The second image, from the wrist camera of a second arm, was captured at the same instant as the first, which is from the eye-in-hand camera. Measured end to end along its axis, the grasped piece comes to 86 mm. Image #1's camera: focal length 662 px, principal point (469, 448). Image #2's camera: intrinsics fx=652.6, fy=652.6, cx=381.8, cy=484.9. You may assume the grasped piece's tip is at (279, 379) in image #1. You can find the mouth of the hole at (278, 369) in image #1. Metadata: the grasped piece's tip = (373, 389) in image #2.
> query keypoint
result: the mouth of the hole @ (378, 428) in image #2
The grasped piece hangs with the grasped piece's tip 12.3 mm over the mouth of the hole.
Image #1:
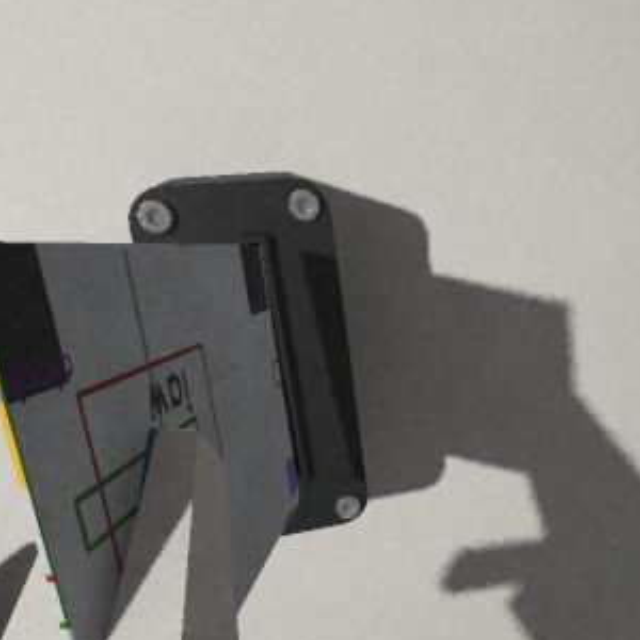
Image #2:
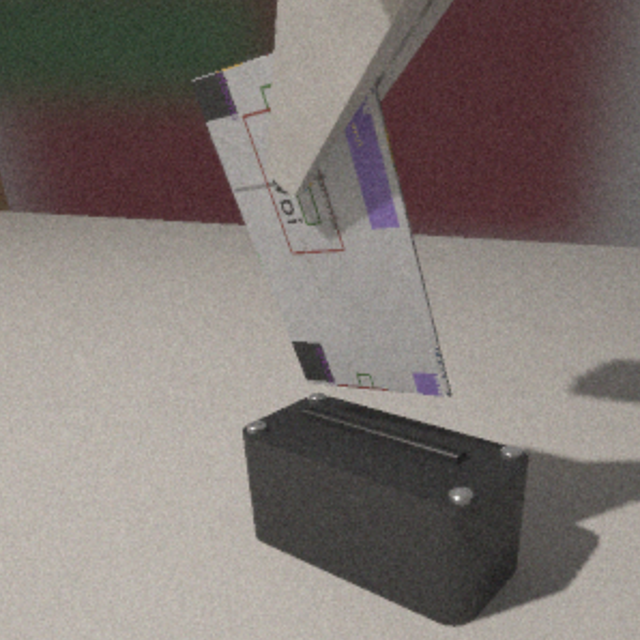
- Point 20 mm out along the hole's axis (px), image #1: (282, 398)
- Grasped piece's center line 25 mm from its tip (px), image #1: (246, 407)
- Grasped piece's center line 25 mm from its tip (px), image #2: (348, 311)
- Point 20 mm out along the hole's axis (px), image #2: (377, 365)
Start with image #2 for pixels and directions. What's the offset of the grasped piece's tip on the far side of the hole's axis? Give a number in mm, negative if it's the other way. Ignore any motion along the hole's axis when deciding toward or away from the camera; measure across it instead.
1
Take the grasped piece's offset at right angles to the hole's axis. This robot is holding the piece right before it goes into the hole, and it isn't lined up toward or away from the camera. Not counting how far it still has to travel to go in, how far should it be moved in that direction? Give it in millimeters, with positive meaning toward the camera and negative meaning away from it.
+1 mm
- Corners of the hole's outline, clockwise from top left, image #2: (309, 409), (313, 407), (457, 450), (454, 452)
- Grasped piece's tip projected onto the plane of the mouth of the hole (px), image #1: (276, 362)
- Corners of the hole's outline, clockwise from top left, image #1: (250, 245), (260, 244), (301, 474), (293, 476)
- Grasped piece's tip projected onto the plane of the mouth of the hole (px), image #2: (374, 427)
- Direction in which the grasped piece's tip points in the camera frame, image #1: [-0.05, -0.29, 0.96]
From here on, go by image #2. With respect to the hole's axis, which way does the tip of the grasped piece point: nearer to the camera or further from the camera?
Further
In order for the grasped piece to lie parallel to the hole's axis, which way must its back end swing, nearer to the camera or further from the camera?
Further
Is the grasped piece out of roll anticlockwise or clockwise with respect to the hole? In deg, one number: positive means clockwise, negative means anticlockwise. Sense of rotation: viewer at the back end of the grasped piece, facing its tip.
0
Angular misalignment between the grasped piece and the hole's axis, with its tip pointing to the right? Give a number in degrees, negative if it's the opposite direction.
15
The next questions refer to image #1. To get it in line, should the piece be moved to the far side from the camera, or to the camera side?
To the far side from the camera, 2 mm.
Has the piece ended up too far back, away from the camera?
No
